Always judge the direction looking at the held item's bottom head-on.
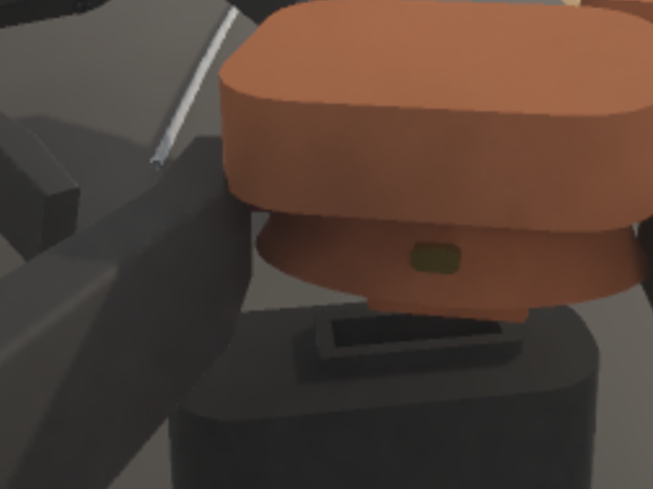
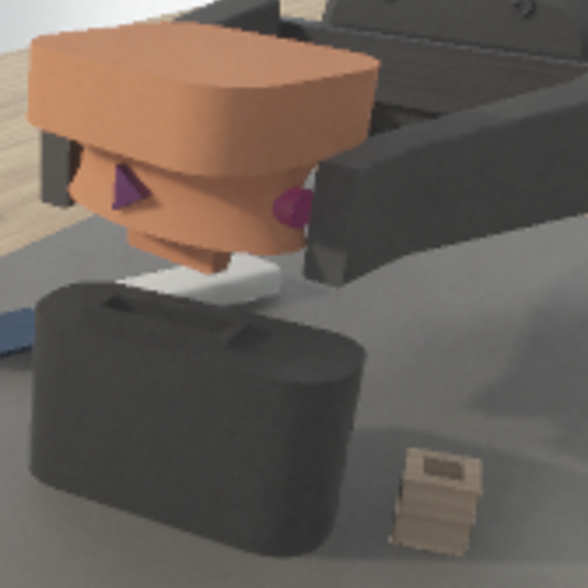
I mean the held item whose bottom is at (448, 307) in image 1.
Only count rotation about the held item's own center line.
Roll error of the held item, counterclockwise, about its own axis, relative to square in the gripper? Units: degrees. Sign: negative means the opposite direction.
8
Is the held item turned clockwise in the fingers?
No
